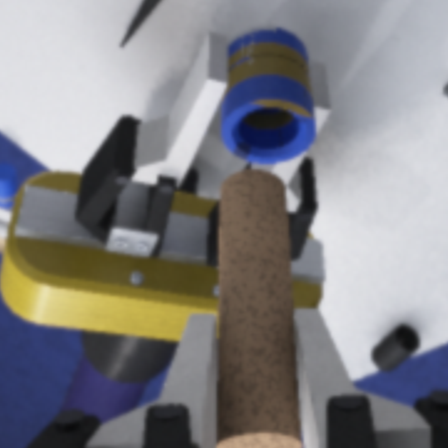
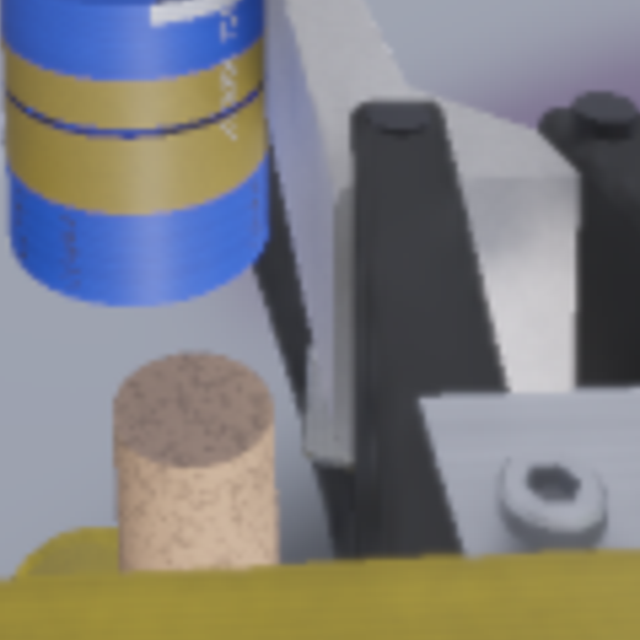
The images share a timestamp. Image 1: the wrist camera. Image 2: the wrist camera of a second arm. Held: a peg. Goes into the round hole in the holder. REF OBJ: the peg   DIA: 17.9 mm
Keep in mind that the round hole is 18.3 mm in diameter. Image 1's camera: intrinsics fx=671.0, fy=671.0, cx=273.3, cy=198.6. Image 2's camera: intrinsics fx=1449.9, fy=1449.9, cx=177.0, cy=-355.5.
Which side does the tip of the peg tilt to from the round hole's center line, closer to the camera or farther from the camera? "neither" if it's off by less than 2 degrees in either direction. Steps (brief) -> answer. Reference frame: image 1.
Tip at [253, 190]
50 mm back along its center line: [257, 363]
If it were straight, that would be at [259, 365]
The difference has a component of 1.6 px closer to the camera
At about 1.8 px/mm, that's 1.6 / 1.8 = 0.9 mm
Its back end leans asin(0.9 / 50) = 1° that way, so its tip points farther from the camera
Answer: neither
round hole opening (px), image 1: [269, 133]
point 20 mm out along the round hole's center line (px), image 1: [272, 187]
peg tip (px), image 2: [192, 407]
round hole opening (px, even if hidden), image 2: [138, 224]
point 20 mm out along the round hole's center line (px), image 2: [142, 389]
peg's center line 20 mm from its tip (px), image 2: [198, 561]
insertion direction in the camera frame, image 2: [-0.02, -0.98, -0.19]
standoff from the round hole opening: 22.1 mm
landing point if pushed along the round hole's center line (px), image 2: [189, 225]
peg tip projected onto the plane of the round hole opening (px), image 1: [251, 130]
